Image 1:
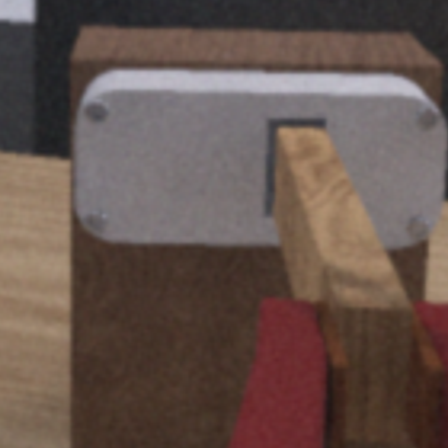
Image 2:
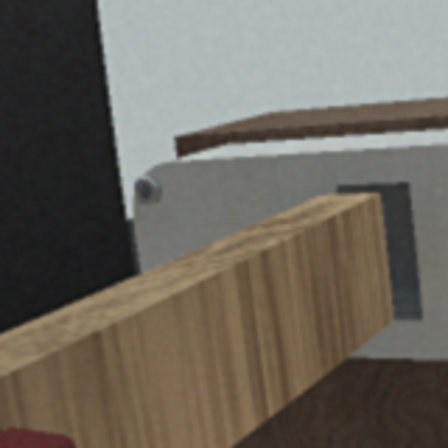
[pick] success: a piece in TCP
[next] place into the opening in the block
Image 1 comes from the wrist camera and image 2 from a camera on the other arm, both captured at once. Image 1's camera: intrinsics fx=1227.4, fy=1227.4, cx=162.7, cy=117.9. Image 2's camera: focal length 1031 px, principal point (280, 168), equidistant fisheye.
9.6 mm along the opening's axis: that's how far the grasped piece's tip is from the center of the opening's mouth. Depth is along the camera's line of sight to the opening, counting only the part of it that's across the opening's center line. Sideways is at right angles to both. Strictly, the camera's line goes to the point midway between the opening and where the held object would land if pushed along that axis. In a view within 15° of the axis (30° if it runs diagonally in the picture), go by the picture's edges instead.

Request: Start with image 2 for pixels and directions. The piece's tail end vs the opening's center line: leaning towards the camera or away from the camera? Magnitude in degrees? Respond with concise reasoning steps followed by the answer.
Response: If it were straight, the piece would be seen about 28° from end-on
It's seen about 28° from end-on
Its tail end leans 28 - 28 = 0°
=> 0°
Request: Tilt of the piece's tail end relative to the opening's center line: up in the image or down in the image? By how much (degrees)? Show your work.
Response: Leading end at (357, 257)
50 mm back along its center line: (203, 349)
If it were straight, that would be at (203, 349)
The difference has a component of 0.7 px down in the image
At about 7.56 px/mm, that's 0.7 / 7.56 = 0.1 mm
Its tail end leans asin(0.1 / 50) = 0° that way
=> 0°
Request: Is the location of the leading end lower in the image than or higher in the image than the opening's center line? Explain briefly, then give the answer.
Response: Leading end at (357, 257), opening at (379, 253)
Gap along the axis ≈ 9.6 mm
Pushed straight in, it lands at (378, 245)
Its miss has a component of 7.4 px up in the image
Scale that way ≈ 5.5 px/mm
Offset = 7.4 / 5.5 = 1.3 mm
=> Higher
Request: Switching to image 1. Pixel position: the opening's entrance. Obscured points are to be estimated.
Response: (294, 168)
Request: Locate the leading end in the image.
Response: (299, 173)
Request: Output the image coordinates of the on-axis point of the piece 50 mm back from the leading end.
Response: (325, 247)
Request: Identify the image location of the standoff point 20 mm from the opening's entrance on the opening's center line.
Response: (303, 193)
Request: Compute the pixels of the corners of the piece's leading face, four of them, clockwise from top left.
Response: (277, 128), (325, 129), (320, 219), (273, 218)
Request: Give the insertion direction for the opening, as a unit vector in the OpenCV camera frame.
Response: [0.00, -0.25, 0.97]
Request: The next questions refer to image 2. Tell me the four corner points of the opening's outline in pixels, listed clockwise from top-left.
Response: (335, 185), (409, 182), (423, 321), (351, 320)
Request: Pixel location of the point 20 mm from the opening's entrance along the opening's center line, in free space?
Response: (332, 282)
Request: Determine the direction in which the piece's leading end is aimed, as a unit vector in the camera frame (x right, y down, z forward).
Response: [0.47, -0.17, 0.87]
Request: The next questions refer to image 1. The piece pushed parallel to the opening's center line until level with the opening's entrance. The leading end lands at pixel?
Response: (295, 162)
